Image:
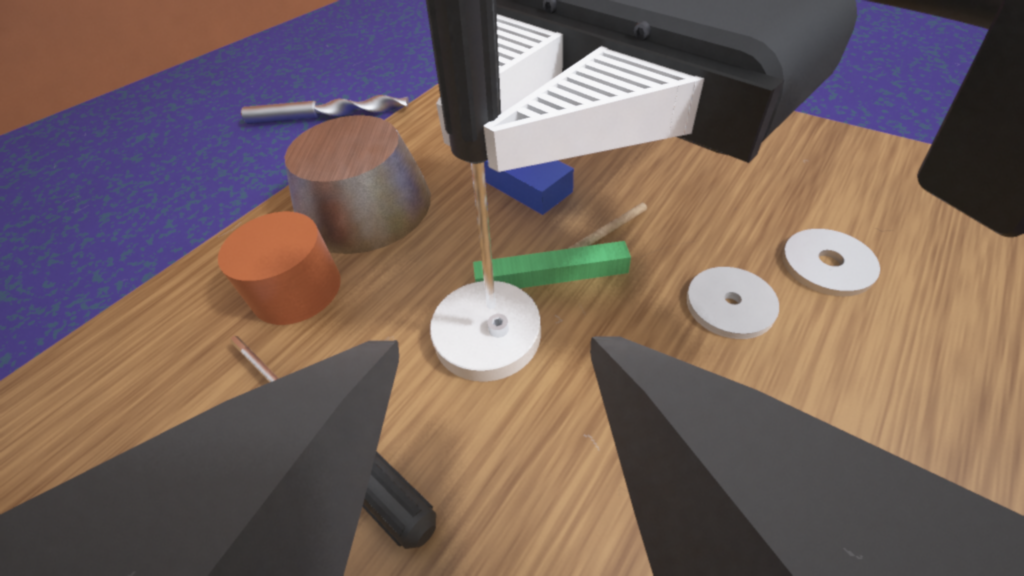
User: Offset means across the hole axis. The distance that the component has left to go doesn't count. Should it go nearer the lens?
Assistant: Yes

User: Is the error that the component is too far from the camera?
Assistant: Yes

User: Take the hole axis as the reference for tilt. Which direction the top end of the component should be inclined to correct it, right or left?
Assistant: It should be inclined to the left.

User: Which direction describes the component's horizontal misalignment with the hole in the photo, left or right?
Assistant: Left

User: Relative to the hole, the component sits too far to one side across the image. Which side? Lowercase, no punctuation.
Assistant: left

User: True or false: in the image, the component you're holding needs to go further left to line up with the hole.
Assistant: False

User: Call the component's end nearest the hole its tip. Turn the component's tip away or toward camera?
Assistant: toward
